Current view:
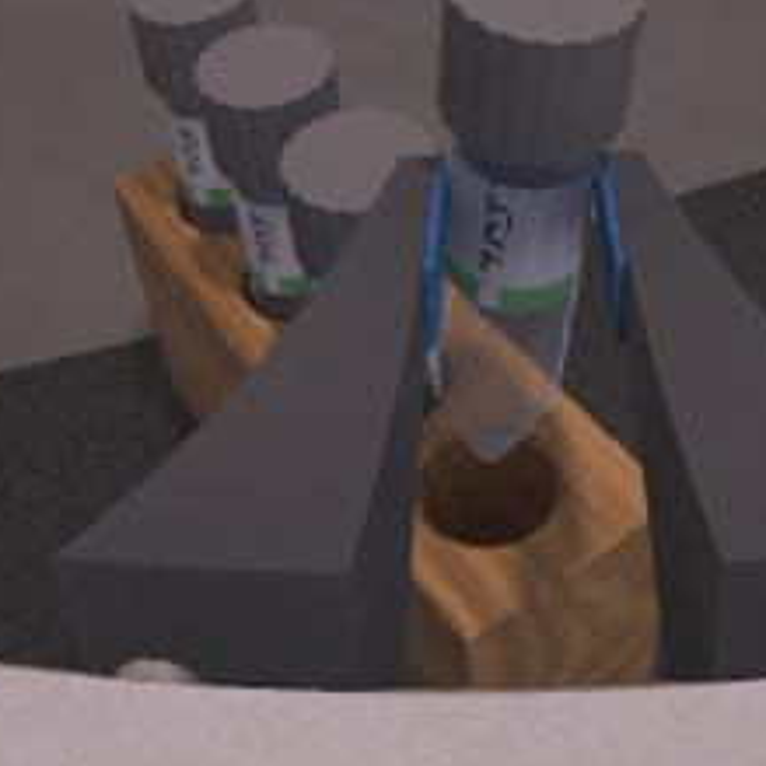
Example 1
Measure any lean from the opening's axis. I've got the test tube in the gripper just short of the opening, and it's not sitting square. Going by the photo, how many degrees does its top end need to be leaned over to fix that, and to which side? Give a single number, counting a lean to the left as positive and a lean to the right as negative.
6°
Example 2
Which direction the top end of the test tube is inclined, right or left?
It is inclined to the right.
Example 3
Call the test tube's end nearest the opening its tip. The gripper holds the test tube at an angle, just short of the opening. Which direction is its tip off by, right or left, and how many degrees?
Left, 6 degrees
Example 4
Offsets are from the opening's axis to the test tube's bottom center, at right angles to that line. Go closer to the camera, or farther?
Closer.
